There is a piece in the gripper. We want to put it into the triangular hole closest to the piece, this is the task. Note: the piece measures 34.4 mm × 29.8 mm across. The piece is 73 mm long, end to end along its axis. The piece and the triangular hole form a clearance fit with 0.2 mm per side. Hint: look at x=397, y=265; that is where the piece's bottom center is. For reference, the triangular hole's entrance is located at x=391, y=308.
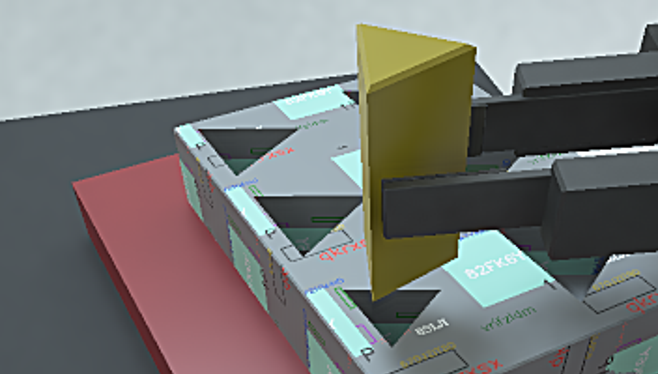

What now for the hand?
Tilt the piece's top 6° to the far side, pivoting on its bottom. Roll it 24° counterclockwise, as seen from its top. Shift the piece 2 mm left and 1 mm to the near side. Then guide it straight in.
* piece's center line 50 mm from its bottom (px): x=398, y=131
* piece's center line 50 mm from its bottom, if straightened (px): x=402, y=121
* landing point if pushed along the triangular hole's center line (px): x=396, y=307
